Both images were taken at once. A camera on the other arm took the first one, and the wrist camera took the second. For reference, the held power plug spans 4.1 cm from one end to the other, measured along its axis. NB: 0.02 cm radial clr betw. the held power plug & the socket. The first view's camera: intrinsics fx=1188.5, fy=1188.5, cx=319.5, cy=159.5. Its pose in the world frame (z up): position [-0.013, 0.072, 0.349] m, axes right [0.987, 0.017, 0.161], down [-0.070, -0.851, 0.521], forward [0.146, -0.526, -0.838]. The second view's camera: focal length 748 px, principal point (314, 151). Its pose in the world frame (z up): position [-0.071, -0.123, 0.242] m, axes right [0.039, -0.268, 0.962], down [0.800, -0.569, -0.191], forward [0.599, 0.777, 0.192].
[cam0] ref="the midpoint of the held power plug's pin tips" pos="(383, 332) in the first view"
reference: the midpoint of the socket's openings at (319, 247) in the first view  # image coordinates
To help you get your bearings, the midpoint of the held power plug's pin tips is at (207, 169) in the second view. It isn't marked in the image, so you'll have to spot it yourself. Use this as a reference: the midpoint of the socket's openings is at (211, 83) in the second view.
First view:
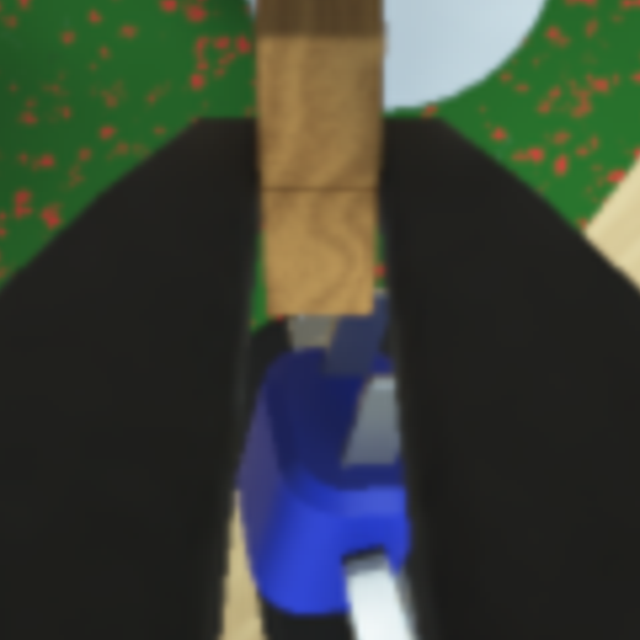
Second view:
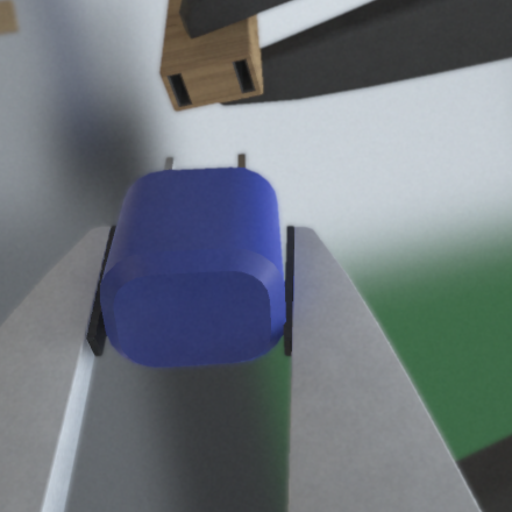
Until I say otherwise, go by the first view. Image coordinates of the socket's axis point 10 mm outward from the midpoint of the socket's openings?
(319, 311)
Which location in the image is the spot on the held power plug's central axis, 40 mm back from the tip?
(313, 528)
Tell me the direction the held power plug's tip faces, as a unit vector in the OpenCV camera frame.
[0.20, -0.74, -0.64]
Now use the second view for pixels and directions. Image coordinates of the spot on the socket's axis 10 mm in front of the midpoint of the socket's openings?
(211, 114)
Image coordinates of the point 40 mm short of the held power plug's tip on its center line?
(194, 314)
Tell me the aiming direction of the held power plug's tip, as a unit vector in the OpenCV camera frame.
[-0.08, -0.46, 0.88]
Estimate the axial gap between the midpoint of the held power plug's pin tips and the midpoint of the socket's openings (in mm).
16.6 mm
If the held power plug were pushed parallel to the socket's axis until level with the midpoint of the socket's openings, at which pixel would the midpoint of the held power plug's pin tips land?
(208, 114)
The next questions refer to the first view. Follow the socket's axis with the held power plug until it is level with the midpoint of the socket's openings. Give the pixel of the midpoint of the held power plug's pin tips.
(388, 228)
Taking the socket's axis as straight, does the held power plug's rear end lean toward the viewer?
Yes
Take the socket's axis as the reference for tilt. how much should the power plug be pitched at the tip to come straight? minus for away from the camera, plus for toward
+2°
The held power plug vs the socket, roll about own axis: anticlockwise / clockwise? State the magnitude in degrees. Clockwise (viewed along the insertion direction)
Clockwise, 11°
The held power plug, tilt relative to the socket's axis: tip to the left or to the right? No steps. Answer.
Right
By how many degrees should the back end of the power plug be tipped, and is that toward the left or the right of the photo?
11°, toward the right.
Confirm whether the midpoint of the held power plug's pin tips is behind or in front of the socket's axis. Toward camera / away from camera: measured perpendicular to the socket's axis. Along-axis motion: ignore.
Behind
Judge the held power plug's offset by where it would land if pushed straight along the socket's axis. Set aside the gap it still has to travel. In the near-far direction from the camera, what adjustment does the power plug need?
Move it nearer the camera.
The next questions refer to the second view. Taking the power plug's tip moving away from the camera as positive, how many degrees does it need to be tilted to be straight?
-11°
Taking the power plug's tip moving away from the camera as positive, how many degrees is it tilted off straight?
11°
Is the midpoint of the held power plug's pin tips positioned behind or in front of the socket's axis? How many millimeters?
Behind, 7.5 mm
